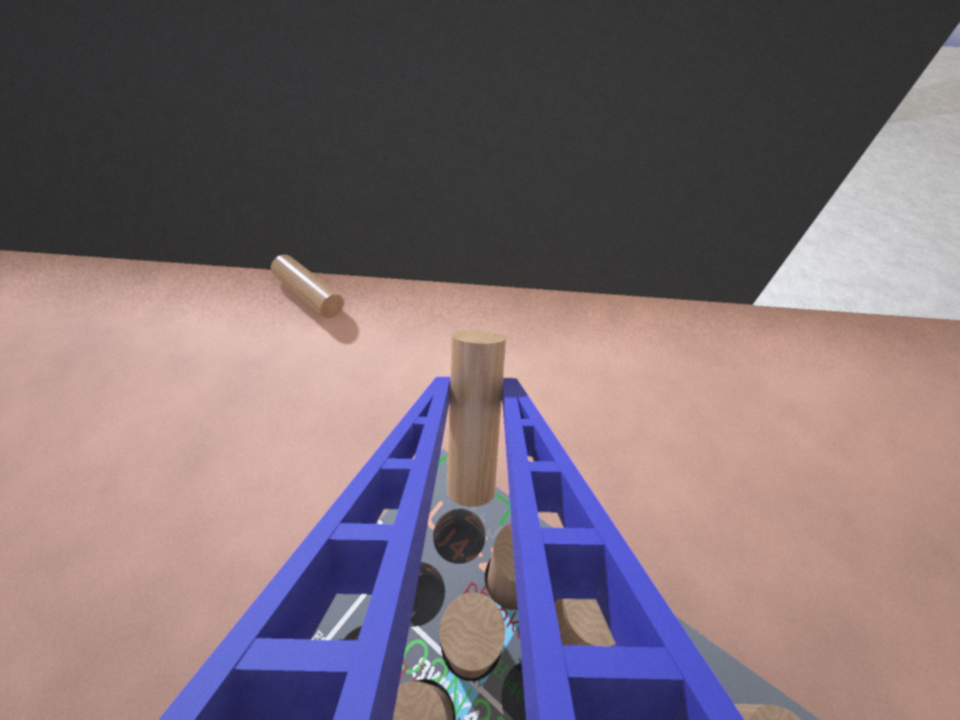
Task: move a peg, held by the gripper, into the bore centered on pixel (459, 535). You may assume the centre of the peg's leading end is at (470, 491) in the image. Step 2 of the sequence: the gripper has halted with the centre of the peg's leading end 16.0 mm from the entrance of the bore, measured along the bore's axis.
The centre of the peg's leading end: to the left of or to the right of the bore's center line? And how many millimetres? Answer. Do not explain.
4 mm right

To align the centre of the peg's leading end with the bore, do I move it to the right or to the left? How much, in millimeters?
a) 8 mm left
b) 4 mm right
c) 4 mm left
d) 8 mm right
c

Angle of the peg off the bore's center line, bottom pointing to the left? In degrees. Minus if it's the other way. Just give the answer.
3

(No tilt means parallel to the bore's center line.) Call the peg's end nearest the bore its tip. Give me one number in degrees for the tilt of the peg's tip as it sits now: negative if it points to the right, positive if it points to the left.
+3°

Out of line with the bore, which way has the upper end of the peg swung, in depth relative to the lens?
Away from the lens

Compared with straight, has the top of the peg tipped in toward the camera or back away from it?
It has tipped 33 degrees back away from the camera.

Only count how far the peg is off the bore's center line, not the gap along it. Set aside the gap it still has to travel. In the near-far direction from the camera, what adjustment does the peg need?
Move it nearer the camera.

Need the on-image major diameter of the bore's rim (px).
56

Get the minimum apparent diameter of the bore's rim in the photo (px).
53

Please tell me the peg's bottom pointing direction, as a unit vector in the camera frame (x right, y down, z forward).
[-0.05, 0.95, 0.30]

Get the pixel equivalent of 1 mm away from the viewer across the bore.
3.3

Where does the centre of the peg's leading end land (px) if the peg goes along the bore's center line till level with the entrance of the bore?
(470, 509)
